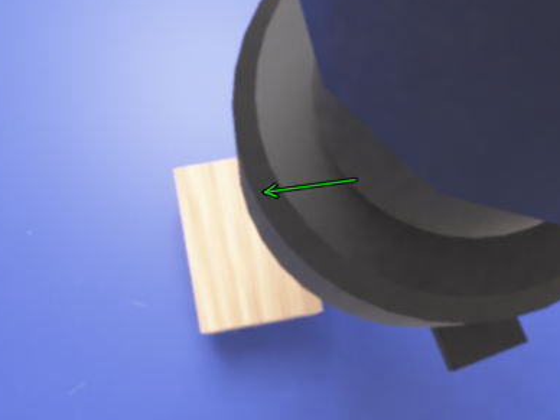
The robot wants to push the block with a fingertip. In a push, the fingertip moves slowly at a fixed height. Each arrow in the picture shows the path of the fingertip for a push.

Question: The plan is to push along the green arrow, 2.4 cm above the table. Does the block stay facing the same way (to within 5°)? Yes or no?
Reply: No
